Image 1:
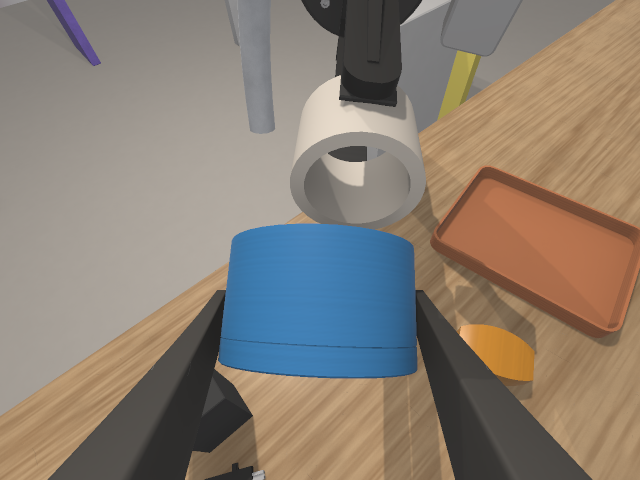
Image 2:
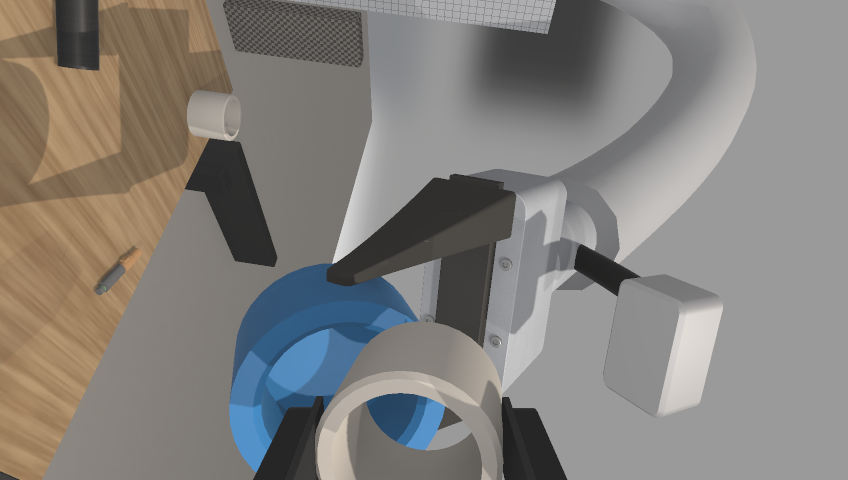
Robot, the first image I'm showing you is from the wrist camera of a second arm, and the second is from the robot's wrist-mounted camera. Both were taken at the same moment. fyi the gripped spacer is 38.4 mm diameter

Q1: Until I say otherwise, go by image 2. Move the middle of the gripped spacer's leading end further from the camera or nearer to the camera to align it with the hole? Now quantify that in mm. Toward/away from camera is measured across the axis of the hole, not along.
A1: Further, 2 mm

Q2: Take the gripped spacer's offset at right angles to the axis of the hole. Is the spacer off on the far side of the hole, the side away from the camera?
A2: No

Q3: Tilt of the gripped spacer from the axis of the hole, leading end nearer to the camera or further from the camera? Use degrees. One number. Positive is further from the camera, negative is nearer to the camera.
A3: +10

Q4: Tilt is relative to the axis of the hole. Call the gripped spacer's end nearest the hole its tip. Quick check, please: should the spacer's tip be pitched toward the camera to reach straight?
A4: Yes

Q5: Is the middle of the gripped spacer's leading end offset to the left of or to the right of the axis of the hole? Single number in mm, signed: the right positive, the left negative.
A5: +20

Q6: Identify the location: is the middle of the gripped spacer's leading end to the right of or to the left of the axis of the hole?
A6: Right

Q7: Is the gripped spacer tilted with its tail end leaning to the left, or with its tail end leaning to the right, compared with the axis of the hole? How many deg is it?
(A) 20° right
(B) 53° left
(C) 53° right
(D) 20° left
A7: D

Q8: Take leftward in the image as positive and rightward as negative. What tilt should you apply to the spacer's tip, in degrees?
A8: 20°

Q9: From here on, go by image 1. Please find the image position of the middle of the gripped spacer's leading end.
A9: [356, 189]

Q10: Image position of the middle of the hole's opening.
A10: [322, 250]

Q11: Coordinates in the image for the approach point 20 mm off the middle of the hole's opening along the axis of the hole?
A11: [324, 193]

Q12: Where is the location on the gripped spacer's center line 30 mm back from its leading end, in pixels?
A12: [356, 127]

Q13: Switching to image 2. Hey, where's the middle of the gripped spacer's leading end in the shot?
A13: [424, 394]

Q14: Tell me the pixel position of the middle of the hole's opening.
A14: [343, 403]

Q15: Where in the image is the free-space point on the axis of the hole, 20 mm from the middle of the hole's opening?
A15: [354, 446]

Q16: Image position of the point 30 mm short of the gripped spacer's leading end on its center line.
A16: [405, 463]

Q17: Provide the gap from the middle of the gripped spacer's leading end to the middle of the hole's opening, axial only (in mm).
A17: 14 mm

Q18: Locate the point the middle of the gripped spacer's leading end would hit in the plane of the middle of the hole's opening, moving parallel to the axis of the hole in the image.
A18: [410, 369]

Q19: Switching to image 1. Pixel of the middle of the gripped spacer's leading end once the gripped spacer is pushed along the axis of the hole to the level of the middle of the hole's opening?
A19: [355, 237]

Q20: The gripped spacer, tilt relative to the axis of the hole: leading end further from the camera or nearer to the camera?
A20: Nearer
